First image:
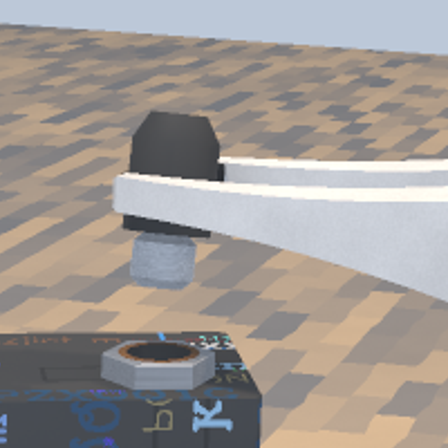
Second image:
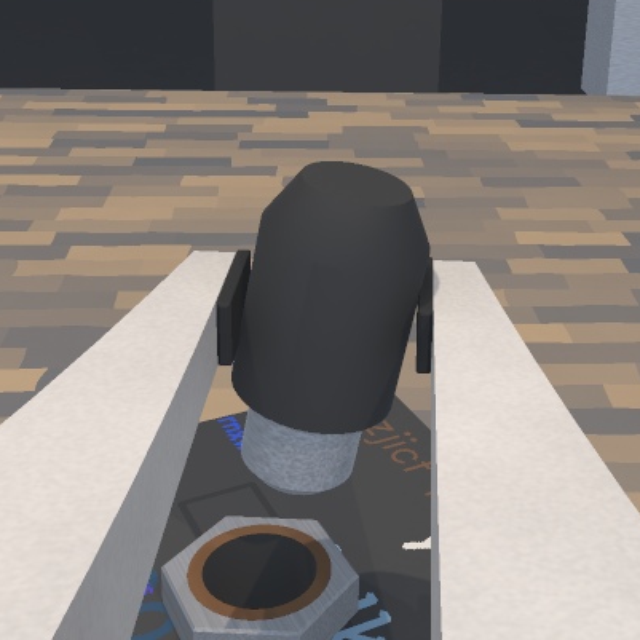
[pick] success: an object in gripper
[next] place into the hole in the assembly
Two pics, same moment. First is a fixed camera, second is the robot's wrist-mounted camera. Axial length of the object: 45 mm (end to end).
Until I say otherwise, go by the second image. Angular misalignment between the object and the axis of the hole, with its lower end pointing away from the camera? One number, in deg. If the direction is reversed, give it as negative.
2
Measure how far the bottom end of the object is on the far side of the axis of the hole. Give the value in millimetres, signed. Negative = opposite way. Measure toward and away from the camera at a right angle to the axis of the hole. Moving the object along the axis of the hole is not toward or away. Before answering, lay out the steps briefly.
The second image: lower end at (294, 469), hole at (259, 569)
The first image: lower end at (160, 287), hole at (158, 352)
Let g be the gap along the axis, d the offset away from the second image's camera, and s the offset to the right in the second image
s ≈ 5.0 mm
In the second image it looks 13.2 mm out along the axis: 0.78 g + 0.63 d - 0.01 s = 13.2
In the first image it looks -0.2 mm across the axis (right is positive): -0.96 d + 0.27 s = -0.2
Solving: g = 15.7 mm, d = 1.6 mm
Answer: 1.6
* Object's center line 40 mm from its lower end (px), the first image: (177, 132)
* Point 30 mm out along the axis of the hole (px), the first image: (162, 236)
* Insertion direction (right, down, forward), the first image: [-0.05, 0.99, 0.15]
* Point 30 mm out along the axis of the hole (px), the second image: (257, 388)
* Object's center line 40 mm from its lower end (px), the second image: (349, 216)
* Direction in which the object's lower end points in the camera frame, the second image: [-0.21, 0.92, 0.34]
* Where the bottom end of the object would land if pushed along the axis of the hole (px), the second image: (294, 561)
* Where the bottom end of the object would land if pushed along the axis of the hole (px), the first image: (158, 347)
